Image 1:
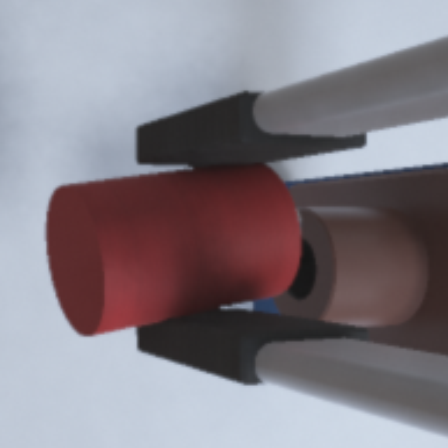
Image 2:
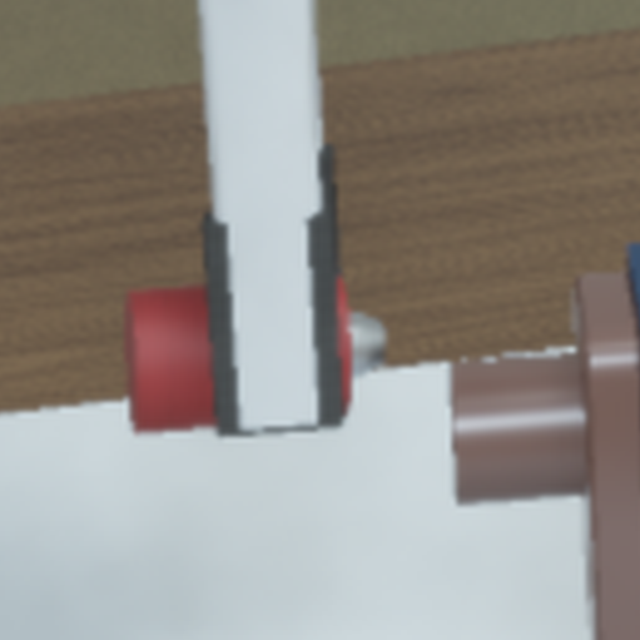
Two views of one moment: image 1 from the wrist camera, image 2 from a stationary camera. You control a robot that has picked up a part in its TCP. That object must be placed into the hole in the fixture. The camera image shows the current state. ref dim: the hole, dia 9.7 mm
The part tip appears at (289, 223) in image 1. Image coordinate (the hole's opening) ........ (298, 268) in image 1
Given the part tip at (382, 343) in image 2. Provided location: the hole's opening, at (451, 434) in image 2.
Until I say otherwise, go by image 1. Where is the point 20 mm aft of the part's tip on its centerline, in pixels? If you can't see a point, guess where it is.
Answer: (171, 244)
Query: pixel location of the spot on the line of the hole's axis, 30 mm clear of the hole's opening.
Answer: (128, 272)
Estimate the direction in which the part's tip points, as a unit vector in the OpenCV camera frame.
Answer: [0.89, -0.14, 0.44]
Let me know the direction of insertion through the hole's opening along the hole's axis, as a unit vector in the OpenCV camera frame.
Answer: [0.92, 0.00, 0.39]
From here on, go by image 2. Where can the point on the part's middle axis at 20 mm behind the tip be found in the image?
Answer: (238, 354)
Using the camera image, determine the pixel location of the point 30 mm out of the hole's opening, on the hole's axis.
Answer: (233, 451)
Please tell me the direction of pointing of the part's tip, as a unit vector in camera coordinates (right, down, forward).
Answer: [0.94, -0.03, 0.34]
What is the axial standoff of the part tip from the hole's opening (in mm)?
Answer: 9.0
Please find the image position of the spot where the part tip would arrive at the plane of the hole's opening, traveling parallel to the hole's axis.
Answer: (446, 338)
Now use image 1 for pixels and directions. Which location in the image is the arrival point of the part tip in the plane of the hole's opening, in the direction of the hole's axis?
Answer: (340, 223)
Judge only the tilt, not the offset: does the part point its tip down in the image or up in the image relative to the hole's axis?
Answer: up
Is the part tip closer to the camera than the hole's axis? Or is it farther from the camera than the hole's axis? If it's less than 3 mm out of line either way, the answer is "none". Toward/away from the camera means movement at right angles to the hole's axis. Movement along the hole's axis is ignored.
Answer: closer
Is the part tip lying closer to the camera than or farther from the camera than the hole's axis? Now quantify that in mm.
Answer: 11.8 mm closer
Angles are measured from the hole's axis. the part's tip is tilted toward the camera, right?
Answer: no
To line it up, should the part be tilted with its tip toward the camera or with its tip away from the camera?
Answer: Tilt it 2.8° with its tip toward the camera.
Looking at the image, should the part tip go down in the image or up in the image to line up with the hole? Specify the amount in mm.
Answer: 7.0 mm down
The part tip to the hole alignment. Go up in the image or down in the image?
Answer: down
